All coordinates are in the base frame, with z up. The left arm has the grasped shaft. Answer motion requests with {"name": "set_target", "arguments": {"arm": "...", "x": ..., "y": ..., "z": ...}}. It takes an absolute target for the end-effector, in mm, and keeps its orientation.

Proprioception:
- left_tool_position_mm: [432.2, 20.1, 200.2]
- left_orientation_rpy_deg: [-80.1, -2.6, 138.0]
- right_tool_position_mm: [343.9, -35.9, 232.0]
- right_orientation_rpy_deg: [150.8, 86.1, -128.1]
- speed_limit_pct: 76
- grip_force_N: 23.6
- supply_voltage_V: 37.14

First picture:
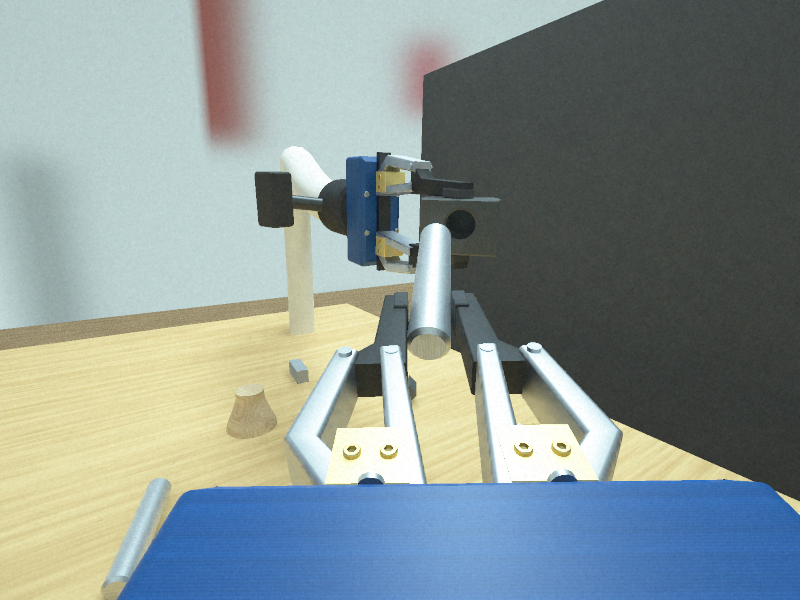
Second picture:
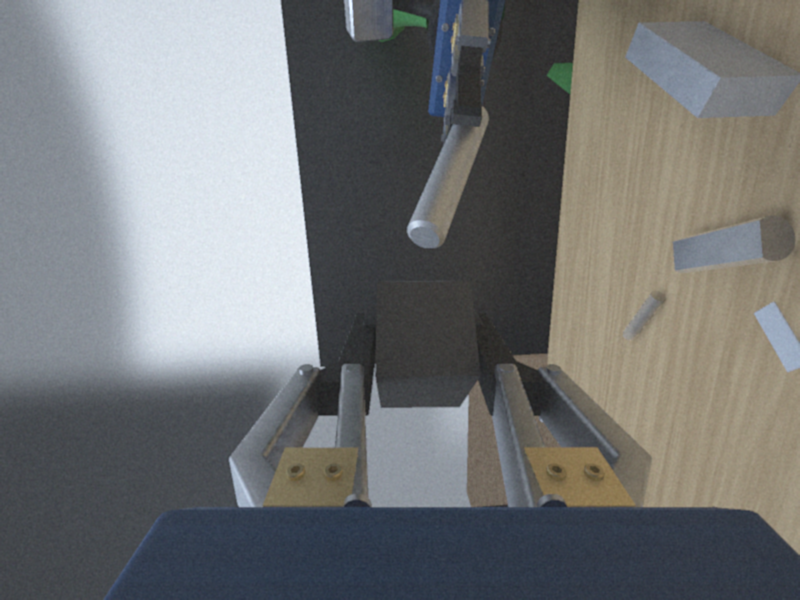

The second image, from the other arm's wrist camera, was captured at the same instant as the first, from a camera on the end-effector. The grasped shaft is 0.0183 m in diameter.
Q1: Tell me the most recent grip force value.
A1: 23.6 N
